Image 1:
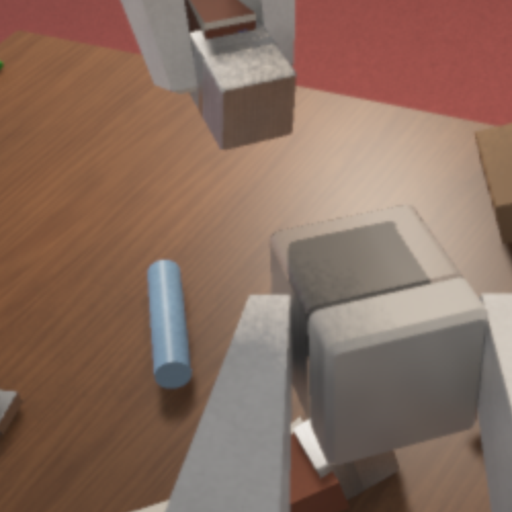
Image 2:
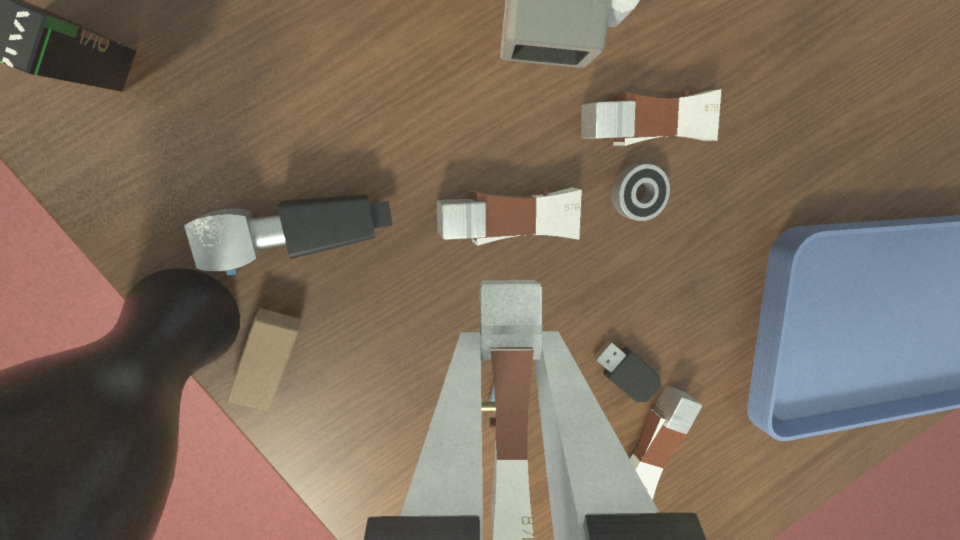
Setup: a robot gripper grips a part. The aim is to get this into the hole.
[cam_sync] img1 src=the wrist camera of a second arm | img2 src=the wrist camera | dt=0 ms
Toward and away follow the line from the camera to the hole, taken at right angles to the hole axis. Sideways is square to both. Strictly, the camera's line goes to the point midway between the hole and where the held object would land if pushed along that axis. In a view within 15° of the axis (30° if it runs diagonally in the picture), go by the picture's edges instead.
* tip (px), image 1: (259, 113)
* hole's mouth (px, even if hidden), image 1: (342, 275)
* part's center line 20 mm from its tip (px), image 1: (221, 52)
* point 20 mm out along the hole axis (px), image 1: (299, 198)
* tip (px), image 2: (509, 282)
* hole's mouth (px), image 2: (548, 55)
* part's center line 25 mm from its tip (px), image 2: (510, 379)
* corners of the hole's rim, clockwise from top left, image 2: (516, 44), (588, 51), (575, 65), (512, 58)
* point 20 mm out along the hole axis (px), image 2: (537, 146)
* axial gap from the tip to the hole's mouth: 54 mm
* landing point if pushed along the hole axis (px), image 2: (533, 57)
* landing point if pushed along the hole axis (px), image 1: (361, 292)

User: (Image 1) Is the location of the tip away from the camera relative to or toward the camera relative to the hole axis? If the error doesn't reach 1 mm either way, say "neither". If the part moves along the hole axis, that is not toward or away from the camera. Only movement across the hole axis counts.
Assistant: away

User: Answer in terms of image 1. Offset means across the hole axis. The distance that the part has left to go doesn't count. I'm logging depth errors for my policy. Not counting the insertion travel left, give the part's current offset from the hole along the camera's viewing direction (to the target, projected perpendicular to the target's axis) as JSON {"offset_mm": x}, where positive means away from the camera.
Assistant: {"offset_mm": 5}

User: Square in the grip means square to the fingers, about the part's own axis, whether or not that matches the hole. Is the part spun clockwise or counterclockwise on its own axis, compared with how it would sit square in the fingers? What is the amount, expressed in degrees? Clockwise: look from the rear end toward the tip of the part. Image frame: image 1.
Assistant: 0.8 deg counterclockwise

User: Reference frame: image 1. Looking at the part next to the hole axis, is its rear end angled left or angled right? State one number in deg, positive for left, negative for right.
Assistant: 1.5

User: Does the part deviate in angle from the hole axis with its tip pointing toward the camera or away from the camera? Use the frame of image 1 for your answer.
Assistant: away

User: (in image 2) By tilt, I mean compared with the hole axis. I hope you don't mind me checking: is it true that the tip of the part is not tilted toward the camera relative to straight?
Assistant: Yes

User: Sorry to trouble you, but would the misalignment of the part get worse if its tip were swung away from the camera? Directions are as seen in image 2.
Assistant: Yes
